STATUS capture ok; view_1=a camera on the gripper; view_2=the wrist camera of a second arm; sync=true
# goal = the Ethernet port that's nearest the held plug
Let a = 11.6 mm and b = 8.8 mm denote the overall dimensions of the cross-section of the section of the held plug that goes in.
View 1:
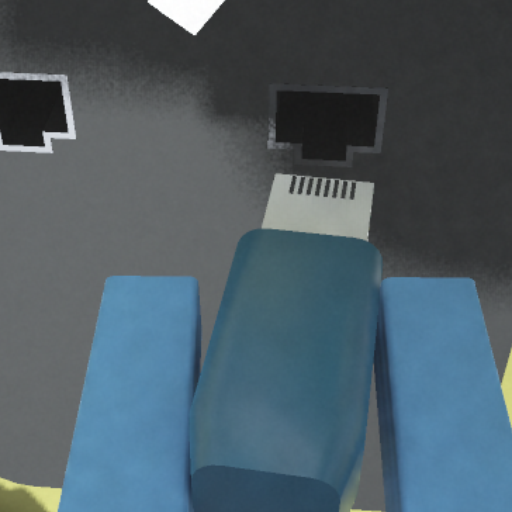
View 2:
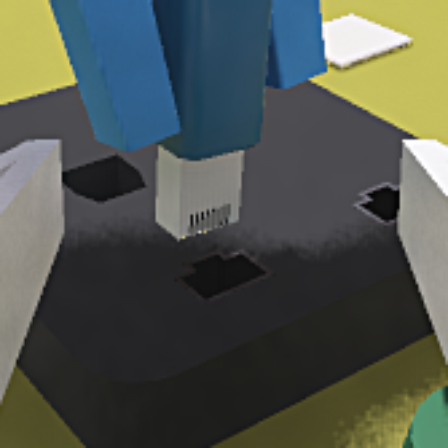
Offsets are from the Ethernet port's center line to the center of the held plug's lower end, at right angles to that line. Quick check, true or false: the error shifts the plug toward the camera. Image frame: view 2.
False
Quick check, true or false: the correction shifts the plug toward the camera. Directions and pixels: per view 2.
True
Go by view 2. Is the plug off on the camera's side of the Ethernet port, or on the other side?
the other side
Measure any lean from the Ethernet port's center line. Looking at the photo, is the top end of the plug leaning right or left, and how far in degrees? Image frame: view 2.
Right, 4°
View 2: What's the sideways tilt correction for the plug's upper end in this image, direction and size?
Left, 4°
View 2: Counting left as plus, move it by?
-4.2 mm
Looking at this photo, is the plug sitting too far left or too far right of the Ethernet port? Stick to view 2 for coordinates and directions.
It's sitting too far left.
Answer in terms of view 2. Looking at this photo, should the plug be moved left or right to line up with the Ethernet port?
It should be moved right.
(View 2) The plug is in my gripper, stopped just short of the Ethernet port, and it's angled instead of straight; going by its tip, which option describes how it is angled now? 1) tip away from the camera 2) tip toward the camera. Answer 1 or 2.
2
